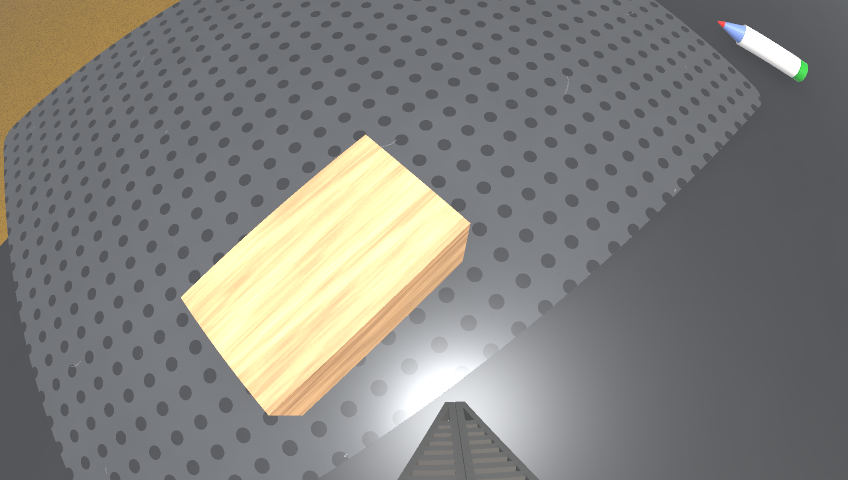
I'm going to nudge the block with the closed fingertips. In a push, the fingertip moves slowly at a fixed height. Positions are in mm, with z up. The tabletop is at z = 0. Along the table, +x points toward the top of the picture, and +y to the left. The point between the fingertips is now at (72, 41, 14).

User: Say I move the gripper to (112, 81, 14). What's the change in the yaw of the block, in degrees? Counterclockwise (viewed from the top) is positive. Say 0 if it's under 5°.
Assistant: 0

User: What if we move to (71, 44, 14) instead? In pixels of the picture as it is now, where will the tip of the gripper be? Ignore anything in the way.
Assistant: (447, 408)

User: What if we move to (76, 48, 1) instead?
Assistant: (437, 397)
